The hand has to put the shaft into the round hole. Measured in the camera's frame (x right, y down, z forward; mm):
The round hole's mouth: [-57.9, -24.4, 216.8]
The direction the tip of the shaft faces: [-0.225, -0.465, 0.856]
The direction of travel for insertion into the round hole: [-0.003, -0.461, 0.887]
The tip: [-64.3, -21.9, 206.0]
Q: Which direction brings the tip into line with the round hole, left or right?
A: right

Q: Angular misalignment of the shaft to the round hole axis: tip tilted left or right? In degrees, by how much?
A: left, 12.8 deg

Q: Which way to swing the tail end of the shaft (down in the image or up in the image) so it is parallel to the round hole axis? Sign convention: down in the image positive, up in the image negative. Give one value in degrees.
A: -1.0

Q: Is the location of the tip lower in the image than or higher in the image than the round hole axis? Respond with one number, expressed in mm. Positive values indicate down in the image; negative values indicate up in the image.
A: -2.7
